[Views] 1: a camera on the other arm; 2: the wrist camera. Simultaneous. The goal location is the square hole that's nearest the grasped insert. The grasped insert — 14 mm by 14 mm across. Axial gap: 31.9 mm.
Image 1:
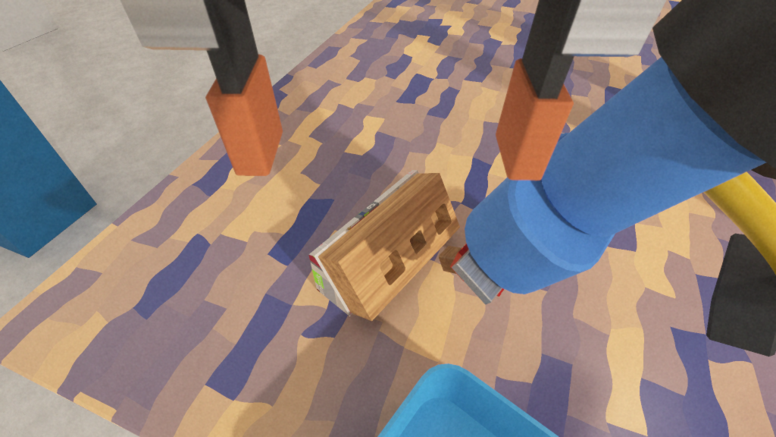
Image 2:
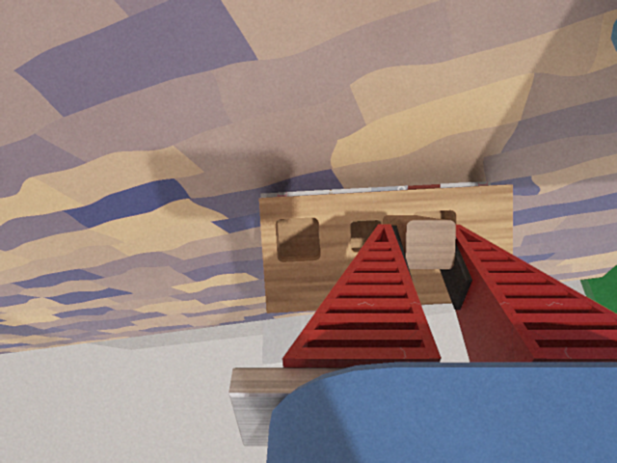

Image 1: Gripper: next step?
Twist the grasped insert 3° anticlockwise, as seen from its back end. Shift the grasped insert 8.5 mm toward the top of the picture and 2.9 mm away from the viewer. Then slide it straight in.
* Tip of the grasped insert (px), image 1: (446, 258)
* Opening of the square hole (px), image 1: (418, 241)
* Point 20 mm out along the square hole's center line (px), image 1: (438, 244)
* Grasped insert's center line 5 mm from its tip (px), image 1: (452, 259)
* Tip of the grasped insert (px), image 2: (401, 233)
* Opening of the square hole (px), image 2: (366, 236)
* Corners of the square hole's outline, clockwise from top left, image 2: (350, 221), (381, 219), (382, 250), (351, 252)
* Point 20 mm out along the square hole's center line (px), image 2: (374, 241)
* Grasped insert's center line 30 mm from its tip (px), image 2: (427, 243)
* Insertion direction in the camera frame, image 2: [0.00, -0.10, 0.99]
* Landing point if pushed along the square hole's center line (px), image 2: (383, 226)
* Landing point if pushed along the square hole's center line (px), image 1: (414, 252)

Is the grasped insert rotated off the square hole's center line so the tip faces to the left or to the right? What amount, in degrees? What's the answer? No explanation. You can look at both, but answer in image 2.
Left, 1°

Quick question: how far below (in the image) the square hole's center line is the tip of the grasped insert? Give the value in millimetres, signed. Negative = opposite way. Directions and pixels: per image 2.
-4.6
